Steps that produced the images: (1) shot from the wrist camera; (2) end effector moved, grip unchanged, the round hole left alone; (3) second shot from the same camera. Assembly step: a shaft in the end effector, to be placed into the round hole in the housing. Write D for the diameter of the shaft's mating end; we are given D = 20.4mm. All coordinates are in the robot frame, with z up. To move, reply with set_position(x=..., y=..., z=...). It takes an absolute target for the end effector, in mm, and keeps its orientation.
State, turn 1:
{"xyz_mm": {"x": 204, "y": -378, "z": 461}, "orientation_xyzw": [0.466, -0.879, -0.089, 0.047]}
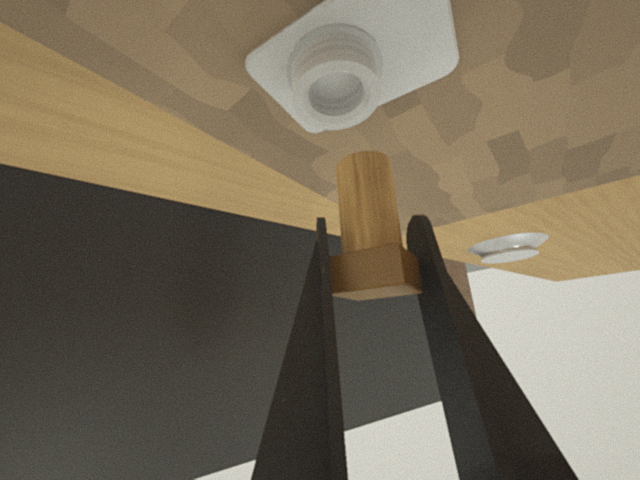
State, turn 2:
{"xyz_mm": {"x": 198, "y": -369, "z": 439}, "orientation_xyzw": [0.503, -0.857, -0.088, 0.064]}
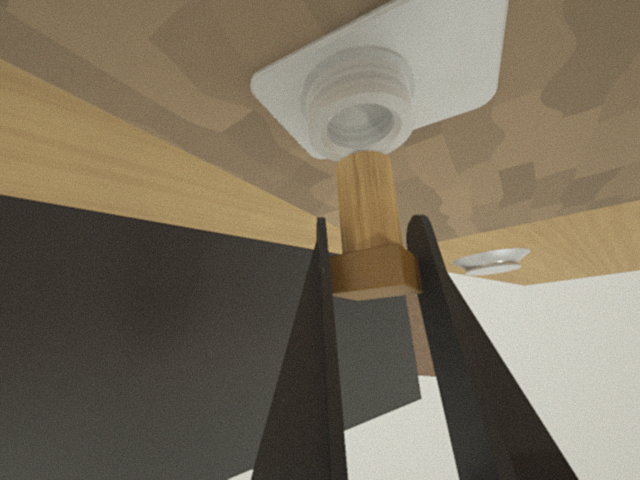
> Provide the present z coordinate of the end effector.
439
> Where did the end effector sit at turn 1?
{"x": 204, "y": -378, "z": 461}
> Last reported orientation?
[0.503, -0.857, -0.088, 0.064]
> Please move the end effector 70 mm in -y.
set_position(x=198, y=-439, z=439)
